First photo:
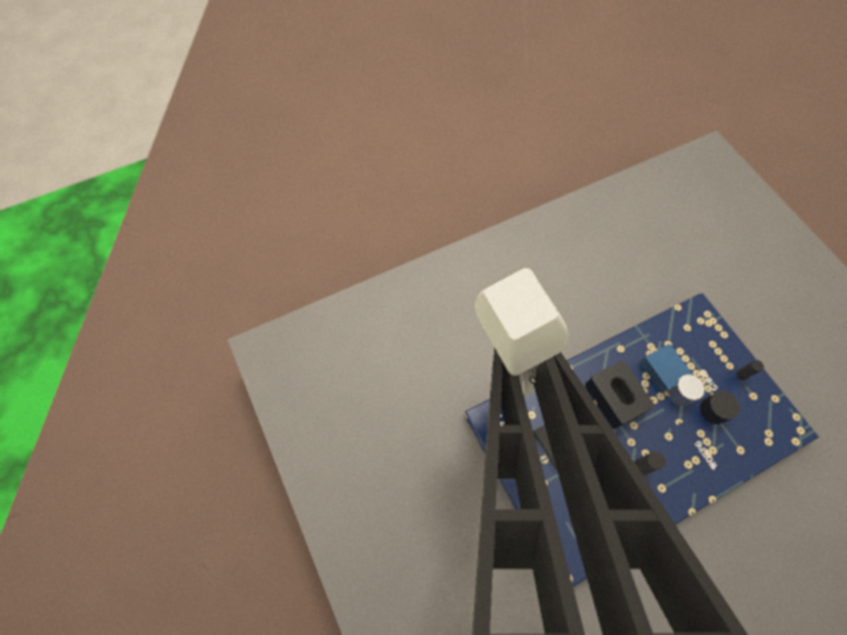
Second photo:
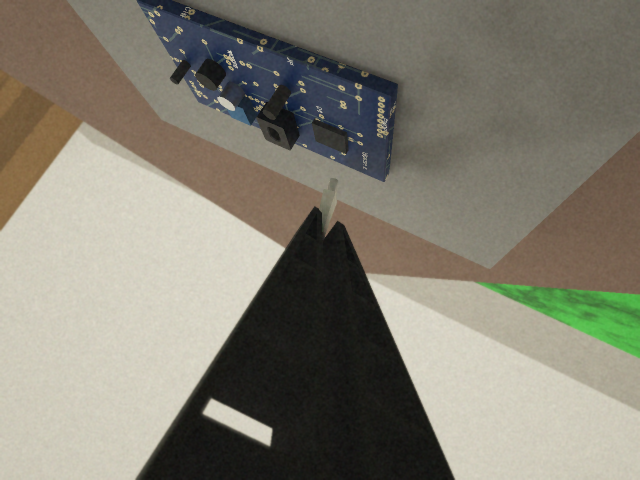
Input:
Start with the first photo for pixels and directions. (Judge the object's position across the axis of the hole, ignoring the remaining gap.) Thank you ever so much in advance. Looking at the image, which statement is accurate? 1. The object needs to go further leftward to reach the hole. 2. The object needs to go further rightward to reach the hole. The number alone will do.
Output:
2
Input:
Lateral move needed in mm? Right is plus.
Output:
25 mm
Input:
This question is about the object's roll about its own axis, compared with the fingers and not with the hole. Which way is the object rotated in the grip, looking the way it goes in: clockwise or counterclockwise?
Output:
counterclockwise
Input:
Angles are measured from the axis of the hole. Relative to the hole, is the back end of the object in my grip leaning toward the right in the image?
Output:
No
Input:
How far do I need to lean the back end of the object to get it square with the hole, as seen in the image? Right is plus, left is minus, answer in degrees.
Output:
11°
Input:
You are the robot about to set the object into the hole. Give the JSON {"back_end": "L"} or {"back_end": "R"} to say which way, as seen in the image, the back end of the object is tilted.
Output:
{"back_end": "L"}
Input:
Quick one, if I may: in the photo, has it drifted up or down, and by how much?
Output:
Up, 2 mm
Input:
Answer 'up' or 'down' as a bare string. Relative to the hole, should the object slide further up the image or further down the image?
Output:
down
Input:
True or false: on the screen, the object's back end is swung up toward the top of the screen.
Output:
False
